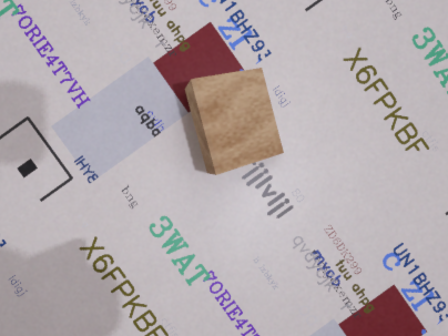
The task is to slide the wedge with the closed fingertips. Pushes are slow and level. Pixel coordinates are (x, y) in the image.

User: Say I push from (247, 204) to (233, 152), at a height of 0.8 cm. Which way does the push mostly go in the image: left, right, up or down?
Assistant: up

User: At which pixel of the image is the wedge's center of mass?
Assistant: (227, 122)

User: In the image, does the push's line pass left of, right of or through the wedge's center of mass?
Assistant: Through it

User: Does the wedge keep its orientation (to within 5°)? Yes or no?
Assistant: Yes
